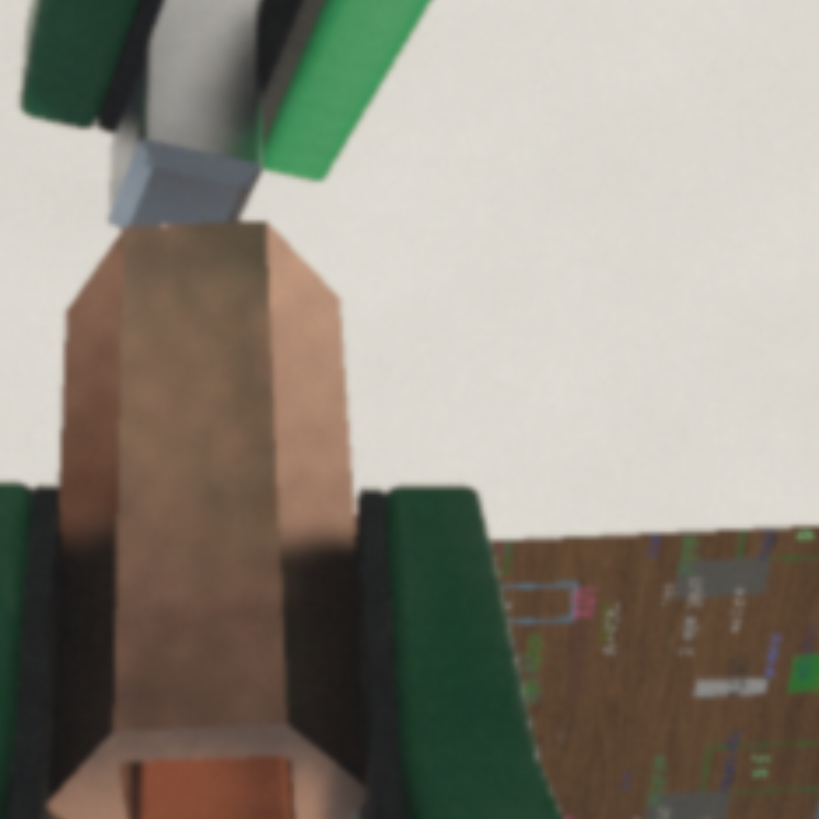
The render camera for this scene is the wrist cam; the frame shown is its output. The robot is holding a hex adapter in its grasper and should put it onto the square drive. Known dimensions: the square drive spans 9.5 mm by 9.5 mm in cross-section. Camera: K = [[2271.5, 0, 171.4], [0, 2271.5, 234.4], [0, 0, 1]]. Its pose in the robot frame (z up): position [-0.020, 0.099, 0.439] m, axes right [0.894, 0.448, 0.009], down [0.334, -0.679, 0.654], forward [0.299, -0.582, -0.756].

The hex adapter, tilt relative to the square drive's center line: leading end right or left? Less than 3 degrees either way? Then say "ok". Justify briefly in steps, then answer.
Leading end at (202, 301)
30 mm back along its center line: (207, 674)
If it were straight, that would be at (198, 669)
The difference has a component of 8.7 px right
At about 16.46 px/mm, that's 8.7 / 16.46 = 0.5 mm
Its rear end leans asin(0.5 / 30) = 1° that way, so its leading end points left
Answer: ok

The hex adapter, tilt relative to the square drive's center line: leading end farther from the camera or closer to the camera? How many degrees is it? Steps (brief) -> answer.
If it were straight, the hex adapter would be seen about 48° from end-on
It's seen about 49° from end-on
Its rear end leans 49 - 48 = 1° farther from the camera, so its leading end points closer to the camera
Answer: 1 degree closer

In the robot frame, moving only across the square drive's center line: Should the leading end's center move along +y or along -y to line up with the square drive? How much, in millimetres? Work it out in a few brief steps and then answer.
Move right ≈ -1.4 mm, along [0.90, 0.44, 0.02]
Move farther from the camera ≈ 1.4 mm, along [0.44, -0.89, -0.10]
y: -1.4 × 0.44 + 1.4 × -0.89 = -1.9 mm
Answer: 1.9 mm -y

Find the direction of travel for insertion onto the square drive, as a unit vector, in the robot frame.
[-0.02, 0.10, -1.00]

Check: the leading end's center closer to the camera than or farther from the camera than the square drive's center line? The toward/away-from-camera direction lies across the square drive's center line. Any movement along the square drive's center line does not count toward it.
closer

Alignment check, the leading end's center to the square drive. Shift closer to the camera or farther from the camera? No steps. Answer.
farther

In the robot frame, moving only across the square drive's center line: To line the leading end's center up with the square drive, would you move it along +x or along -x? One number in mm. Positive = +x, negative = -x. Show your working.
Move right ≈ -1.4 mm, along [0.90, 0.44, 0.02]
Move farther from the camera ≈ 1.4 mm, along [0.44, -0.89, -0.10]
x: -1.4 × 0.9 + 1.4 × 0.44 = -0.6 mm
Answer: -0.6

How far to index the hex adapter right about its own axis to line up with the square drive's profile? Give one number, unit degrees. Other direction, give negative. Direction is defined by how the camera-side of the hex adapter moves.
21

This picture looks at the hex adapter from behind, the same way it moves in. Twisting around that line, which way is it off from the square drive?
Counterclockwise.
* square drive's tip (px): (183, 208)
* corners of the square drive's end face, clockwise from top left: (147, 160), (251, 184), (218, 254), (117, 232)
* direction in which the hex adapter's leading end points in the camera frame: [0.00, -0.74, 0.68]
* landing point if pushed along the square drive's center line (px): (203, 195)
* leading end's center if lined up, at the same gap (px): (182, 314)
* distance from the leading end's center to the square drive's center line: 2.0 mm
